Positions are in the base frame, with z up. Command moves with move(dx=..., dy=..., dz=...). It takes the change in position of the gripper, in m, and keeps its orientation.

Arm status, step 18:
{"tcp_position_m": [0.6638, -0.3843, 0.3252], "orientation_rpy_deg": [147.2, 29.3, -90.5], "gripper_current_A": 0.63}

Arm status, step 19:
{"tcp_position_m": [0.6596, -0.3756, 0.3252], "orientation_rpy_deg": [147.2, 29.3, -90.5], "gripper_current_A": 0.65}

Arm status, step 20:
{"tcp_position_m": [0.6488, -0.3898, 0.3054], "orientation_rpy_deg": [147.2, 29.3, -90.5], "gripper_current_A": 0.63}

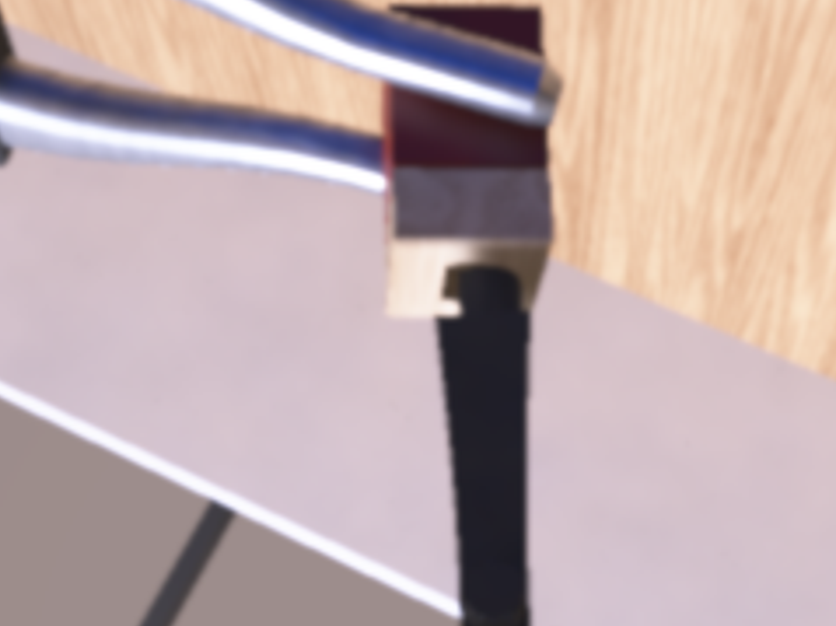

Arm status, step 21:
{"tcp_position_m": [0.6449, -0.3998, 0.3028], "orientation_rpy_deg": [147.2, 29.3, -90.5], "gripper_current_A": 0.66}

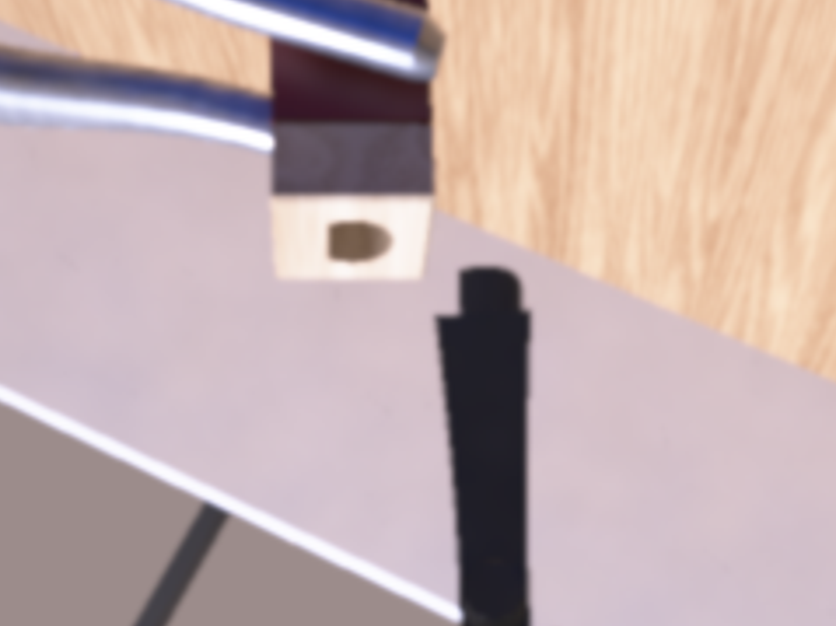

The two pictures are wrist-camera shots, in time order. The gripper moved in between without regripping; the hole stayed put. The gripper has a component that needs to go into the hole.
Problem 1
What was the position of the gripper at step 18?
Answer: [0.6638, -0.3843, 0.3252]
